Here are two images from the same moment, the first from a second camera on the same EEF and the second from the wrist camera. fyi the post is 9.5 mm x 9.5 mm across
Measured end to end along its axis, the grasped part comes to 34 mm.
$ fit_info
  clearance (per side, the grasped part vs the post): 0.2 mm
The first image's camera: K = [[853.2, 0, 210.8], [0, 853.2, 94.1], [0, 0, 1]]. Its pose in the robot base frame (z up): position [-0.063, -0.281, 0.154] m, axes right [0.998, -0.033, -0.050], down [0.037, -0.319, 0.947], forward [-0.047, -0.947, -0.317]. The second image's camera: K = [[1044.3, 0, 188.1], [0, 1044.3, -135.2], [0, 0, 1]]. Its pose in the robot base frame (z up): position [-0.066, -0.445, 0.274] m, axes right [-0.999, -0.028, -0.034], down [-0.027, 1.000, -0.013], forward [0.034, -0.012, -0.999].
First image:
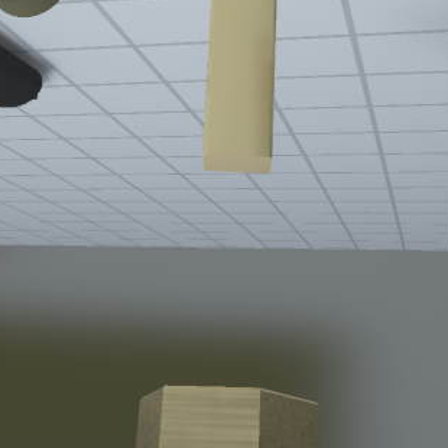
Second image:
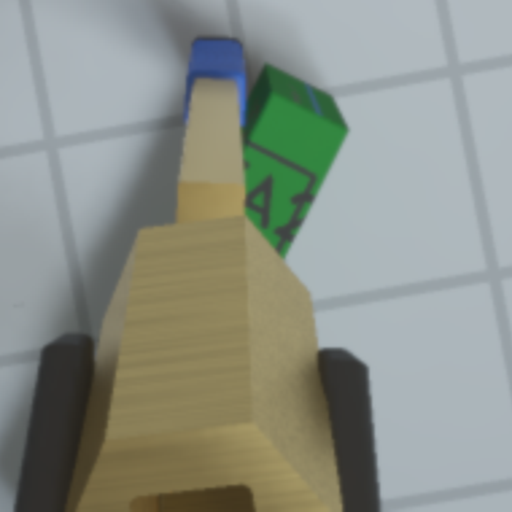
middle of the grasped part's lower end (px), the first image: (227, 399)
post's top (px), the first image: (237, 164)
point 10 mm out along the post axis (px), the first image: (234, 235)
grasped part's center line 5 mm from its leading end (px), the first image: (225, 441)
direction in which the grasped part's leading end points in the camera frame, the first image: [0.06, -0.88, 0.47]
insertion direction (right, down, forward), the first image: [0.05, -0.95, 0.32]
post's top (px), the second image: (210, 216)
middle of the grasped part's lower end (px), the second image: (206, 304)
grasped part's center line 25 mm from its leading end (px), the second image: (201, 464)
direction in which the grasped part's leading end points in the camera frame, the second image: [0.04, -0.15, 0.99]
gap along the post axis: 31.2 mm
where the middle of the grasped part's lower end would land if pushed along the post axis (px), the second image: (210, 215)
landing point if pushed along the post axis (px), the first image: (237, 164)
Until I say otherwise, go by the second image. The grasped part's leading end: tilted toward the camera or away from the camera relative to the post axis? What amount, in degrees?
toward, 9 deg
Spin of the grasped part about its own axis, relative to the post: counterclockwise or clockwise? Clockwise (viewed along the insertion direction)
counterclockwise
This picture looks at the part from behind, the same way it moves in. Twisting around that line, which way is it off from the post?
Counterclockwise.
